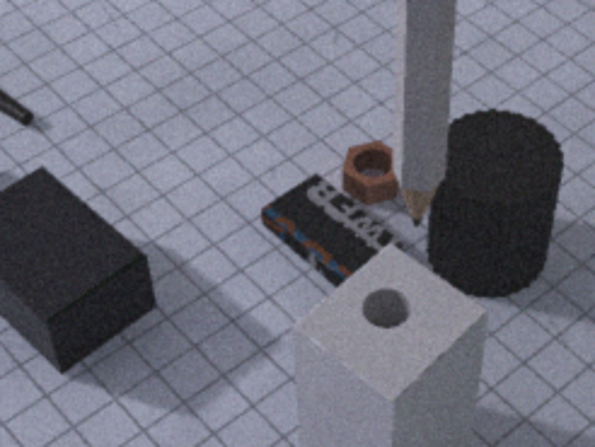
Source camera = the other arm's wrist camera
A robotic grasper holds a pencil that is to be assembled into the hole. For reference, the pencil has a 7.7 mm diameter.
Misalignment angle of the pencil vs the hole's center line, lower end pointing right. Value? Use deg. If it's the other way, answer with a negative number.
1

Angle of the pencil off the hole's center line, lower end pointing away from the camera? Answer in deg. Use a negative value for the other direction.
-1

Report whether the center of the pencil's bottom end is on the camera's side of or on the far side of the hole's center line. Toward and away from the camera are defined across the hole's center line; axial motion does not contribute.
camera's side

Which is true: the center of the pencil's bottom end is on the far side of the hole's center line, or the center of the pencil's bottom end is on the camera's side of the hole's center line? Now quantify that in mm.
camera's side, 5.0 mm

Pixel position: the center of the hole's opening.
(386, 308)

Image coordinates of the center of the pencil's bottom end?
(416, 225)

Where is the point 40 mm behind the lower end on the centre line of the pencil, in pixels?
(425, 18)

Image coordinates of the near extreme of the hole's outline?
(385, 328)

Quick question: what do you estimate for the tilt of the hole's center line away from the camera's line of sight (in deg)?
37°

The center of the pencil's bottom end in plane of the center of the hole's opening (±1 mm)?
no

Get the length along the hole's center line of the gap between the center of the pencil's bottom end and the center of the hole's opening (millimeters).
27.9 mm

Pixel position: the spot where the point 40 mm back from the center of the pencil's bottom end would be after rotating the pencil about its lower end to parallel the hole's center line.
(429, 21)

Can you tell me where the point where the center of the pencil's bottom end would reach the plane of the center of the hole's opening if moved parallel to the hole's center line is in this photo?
(410, 333)

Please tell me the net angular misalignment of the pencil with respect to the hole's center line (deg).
1°
